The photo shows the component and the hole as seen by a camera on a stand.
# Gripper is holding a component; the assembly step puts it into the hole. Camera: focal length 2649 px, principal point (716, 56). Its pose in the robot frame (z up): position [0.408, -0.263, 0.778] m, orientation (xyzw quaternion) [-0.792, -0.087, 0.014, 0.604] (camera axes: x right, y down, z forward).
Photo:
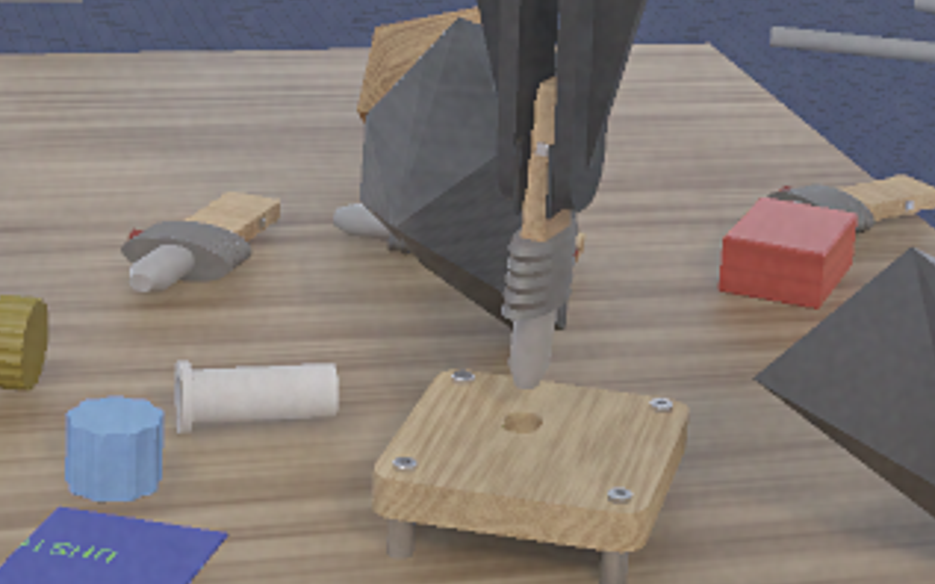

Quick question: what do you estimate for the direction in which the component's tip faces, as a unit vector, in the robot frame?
[-0.04, -0.06, -1.00]
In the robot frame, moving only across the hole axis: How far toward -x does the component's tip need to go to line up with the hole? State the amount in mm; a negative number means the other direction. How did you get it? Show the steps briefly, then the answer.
Move to the right ≈ -0.4 mm, along [0.98, 0.20, 0.00]
Move further from the camera ≈ -2.2 mm, along [-0.20, 0.98, 0.00]
x: -0.4 × 0.98 + -2.2 × -0.2 = 0.0 mm
=> 0.0
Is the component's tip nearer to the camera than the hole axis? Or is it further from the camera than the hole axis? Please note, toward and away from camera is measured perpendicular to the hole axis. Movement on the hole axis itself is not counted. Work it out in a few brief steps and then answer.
Tip at (526, 384), hole at (522, 422)
Gap along the axis ≈ 6.9 mm
Pushed straight in, it lands at (524, 417)
Its miss has a component of 4.7 px further from the camera
Scale that way ≈ 2.11 px/mm
Offset = 4.7 / 2.11 = 2.2 mm
=> further
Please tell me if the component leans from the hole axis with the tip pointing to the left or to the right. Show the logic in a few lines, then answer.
Tip at (526, 384)
30 mm back along its center line: (544, 235)
If it were straight, that would be at (537, 237)
The difference has a component of 7.6 px to the right
At about 5.29 px/mm, that's 7.6 / 5.29 = 1.4 mm
Its top leans asin(1.4 / 30) = 3° that way, so its tip points to the left
=> left
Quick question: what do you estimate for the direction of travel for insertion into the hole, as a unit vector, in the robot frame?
[0.00, 0.00, -1.00]
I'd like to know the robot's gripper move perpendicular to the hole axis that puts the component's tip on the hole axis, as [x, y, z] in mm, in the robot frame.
[0.0, -2.2, 0.0]
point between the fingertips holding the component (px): (550, 201)
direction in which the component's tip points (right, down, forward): [-0.13, 0.97, 0.22]
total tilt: 4 degrees
